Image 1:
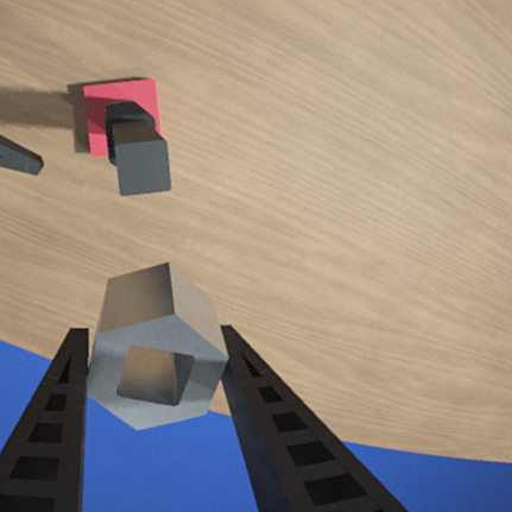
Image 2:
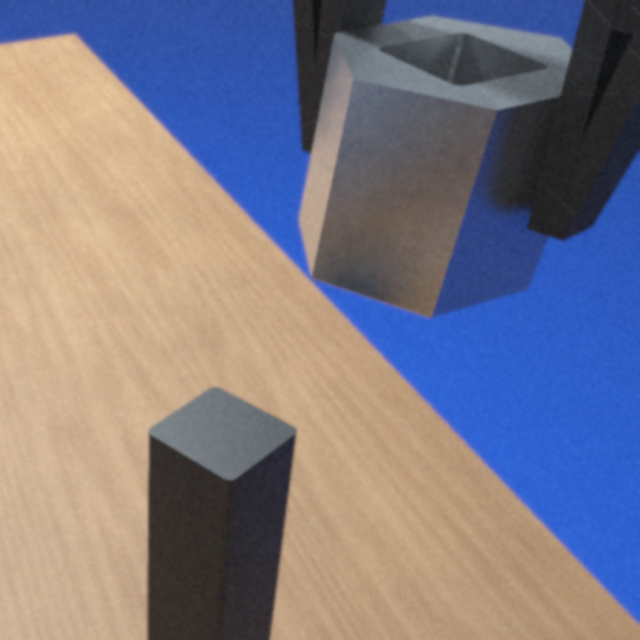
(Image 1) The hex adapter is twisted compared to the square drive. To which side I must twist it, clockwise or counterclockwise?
Counterclockwise

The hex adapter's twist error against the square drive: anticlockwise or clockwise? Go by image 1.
The twist error is clockwise.

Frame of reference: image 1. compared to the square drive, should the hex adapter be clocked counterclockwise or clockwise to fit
counterclockwise

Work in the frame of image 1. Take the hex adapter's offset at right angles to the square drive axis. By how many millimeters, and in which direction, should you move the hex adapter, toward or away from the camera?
33.8 mm toward the camera

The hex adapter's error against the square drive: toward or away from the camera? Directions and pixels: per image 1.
Away

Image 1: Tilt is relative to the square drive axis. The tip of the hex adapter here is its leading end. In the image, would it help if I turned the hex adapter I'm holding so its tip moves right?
No

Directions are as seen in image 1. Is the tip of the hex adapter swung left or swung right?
It's swung right.

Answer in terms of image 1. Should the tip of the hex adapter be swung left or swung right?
It should be swung left.
